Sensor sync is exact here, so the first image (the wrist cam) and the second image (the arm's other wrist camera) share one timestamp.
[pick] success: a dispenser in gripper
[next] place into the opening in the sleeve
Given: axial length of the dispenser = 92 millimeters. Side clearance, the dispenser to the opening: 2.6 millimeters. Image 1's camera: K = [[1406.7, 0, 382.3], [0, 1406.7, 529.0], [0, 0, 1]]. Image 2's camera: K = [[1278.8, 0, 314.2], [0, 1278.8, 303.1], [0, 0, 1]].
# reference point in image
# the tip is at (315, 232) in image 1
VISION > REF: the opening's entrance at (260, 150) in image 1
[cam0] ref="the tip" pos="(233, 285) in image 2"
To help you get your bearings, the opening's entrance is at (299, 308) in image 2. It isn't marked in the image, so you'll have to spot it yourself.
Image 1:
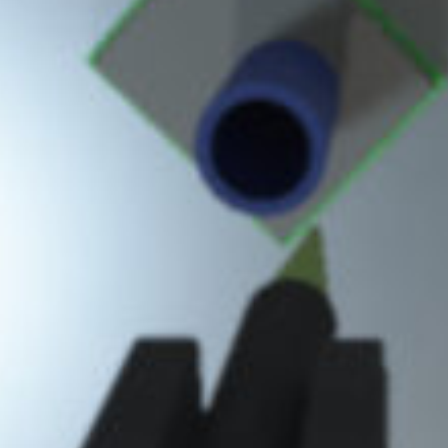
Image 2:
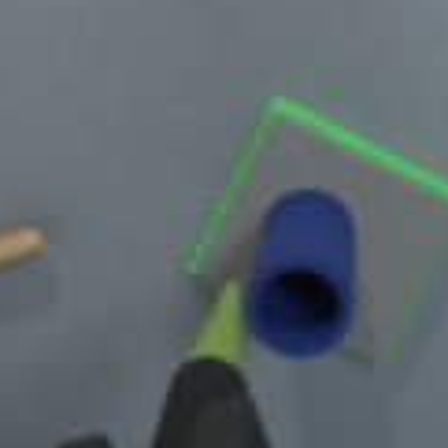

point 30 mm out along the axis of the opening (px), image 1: (236, 203)
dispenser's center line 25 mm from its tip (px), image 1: (301, 284)
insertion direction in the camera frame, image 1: [0.02, -0.45, 0.89]
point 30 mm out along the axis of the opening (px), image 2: (290, 381)
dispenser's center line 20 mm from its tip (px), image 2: (222, 333)
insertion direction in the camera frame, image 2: [0.03, -0.35, 0.93]
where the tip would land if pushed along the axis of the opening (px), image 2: (237, 270)
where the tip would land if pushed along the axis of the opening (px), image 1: (318, 218)
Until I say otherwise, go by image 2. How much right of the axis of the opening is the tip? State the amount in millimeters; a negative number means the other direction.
-11.4
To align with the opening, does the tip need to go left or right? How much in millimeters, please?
11.4 mm right
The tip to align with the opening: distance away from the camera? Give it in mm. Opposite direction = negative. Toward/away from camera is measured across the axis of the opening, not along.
4.6
